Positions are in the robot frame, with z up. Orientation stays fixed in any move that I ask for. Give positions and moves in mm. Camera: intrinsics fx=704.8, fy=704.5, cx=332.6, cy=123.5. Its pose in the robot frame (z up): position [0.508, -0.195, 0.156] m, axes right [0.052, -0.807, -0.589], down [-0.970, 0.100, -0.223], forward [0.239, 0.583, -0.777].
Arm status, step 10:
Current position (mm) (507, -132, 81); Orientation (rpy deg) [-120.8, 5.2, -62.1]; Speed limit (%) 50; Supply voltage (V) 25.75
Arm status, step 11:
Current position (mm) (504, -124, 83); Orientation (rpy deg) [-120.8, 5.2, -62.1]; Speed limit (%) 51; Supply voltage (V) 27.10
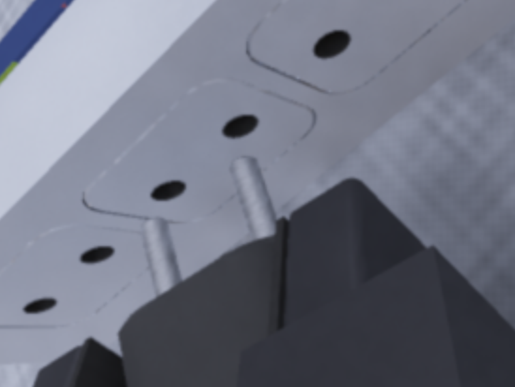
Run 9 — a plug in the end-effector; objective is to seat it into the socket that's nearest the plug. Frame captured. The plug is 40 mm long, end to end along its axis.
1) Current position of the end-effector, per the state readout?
(504, -124, 83)
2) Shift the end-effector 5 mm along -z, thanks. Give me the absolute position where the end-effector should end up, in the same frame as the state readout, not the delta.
(504, -124, 78)
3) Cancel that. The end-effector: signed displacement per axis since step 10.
(-3, 8, 2)
